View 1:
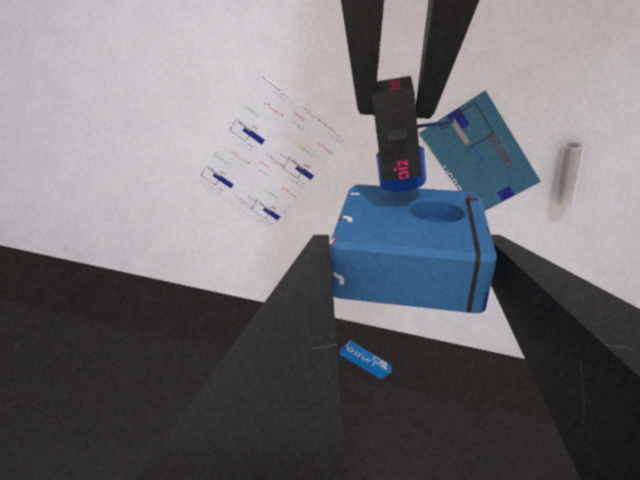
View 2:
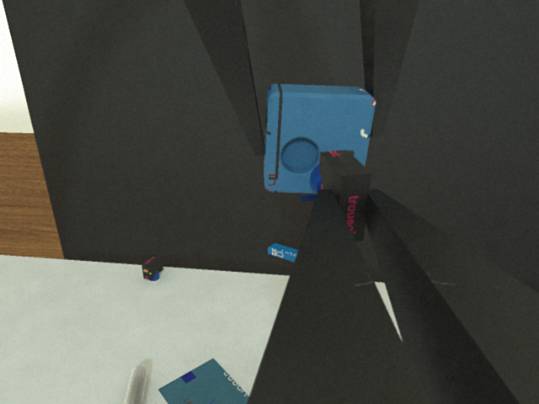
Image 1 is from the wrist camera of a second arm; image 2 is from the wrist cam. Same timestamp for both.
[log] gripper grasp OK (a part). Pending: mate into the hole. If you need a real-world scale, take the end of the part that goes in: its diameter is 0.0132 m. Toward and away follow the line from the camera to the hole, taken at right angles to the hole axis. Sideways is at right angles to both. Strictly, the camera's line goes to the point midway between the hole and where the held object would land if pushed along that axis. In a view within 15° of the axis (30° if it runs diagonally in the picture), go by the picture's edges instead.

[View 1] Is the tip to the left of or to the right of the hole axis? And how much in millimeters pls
10 mm left
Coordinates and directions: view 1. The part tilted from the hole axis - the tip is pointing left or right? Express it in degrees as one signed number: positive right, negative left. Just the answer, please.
+10
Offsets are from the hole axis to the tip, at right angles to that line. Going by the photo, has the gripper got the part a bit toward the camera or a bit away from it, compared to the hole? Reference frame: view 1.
A bit away from the camera, 5 mm.
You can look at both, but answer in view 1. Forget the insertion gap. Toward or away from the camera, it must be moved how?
Toward the camera
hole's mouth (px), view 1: [436, 209]
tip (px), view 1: [403, 183]
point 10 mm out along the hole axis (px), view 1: [441, 175]
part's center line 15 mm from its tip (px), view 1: [397, 131]
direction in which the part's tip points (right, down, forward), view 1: [0.18, 0.88, 0.44]
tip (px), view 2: [325, 176]
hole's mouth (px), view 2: [300, 156]
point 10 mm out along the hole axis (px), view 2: [303, 166]
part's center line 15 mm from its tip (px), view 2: [339, 193]
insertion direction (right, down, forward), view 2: [-0.03, -0.47, 0.88]
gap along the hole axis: 5 mm
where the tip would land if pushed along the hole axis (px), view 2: [323, 171]
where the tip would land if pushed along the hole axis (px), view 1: [401, 198]
